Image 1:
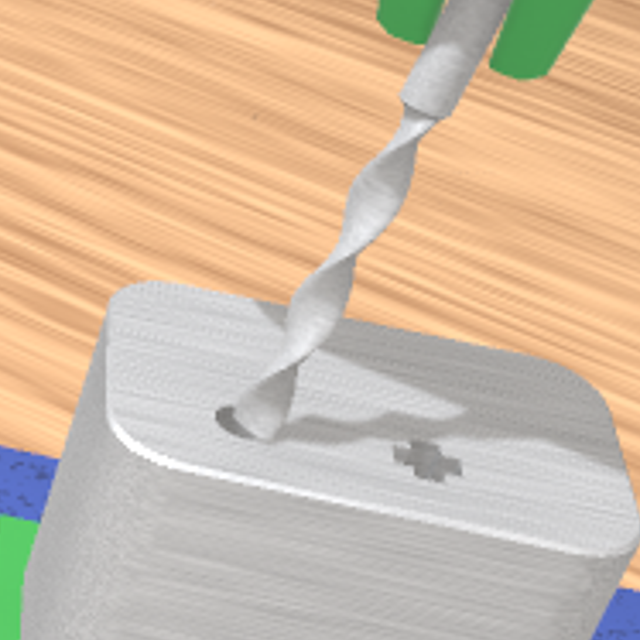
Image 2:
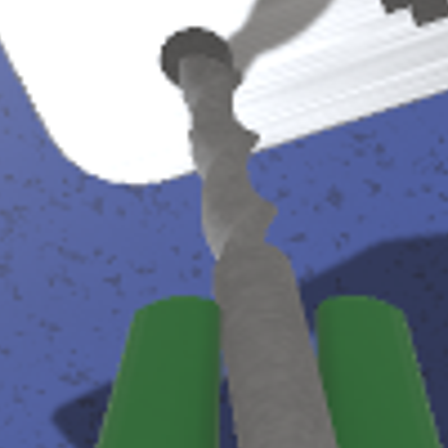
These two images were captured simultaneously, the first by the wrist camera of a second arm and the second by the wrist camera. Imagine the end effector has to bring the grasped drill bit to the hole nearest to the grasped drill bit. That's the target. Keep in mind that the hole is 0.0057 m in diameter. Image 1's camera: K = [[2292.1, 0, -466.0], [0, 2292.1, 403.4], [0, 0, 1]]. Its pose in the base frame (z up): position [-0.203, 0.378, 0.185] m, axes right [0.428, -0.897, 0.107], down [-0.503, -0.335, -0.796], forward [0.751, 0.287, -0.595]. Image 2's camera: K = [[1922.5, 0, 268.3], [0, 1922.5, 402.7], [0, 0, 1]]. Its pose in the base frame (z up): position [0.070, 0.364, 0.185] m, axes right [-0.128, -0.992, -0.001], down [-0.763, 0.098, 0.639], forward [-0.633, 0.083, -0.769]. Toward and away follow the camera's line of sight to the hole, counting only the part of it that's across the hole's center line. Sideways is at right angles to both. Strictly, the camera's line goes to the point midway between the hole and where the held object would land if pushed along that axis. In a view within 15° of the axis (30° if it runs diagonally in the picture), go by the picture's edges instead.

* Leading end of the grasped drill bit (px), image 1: (252, 427)
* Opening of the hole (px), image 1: (243, 422)
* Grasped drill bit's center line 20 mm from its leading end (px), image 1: (344, 255)
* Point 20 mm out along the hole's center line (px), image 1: (305, 254)
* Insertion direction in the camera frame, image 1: [-0.11, 0.80, 0.60]
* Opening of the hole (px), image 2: (196, 60)
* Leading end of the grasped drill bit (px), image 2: (210, 72)
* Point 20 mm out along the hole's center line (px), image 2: (187, 207)
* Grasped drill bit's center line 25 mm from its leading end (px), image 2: (237, 204)
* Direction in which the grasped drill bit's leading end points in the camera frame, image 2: [-0.10, -0.49, 0.87]
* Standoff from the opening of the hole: 0.4 mm
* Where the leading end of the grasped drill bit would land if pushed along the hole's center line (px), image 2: (210, 70)
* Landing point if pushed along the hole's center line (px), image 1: (251, 430)
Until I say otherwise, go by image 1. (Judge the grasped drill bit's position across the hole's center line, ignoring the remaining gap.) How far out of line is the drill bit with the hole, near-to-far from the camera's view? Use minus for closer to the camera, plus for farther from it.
-1.0 mm
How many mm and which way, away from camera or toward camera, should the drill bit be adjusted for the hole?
1.0 mm away from the camera.
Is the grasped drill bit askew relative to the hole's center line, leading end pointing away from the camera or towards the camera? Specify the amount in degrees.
9° towards
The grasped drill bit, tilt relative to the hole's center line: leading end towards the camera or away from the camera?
Towards
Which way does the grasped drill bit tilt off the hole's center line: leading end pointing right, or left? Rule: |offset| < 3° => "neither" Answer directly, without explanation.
Left
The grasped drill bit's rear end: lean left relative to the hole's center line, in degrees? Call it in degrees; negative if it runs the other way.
-7
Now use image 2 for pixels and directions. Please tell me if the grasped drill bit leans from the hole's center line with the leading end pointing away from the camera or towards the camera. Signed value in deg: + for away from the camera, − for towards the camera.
10
